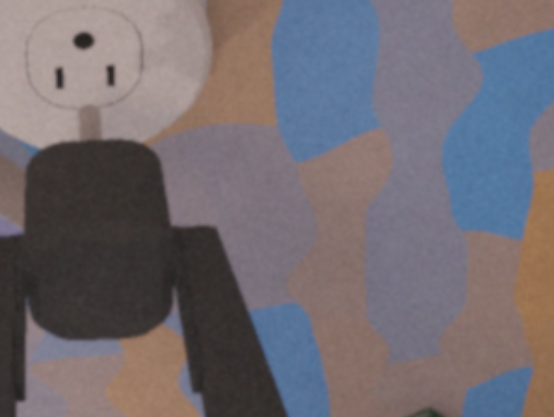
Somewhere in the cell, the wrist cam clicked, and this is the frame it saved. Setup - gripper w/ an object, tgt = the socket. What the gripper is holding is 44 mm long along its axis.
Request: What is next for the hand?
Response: It's lined up and straight, so guide it straight in.
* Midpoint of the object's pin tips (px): (89, 131)
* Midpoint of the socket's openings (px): (84, 60)
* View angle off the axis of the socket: 36°
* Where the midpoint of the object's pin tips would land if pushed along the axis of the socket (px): (84, 61)
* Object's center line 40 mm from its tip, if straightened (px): (100, 275)
